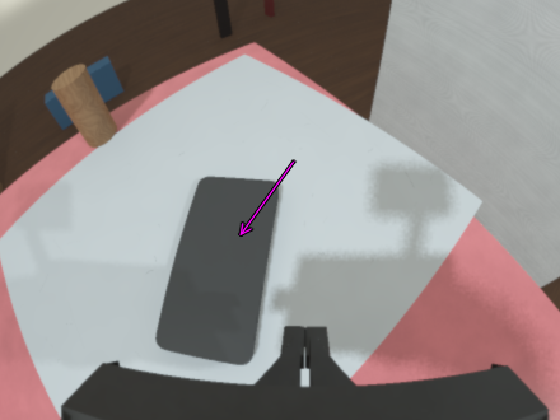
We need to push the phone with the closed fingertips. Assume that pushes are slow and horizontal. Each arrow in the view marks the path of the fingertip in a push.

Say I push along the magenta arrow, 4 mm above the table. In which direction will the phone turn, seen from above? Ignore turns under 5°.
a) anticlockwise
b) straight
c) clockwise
b
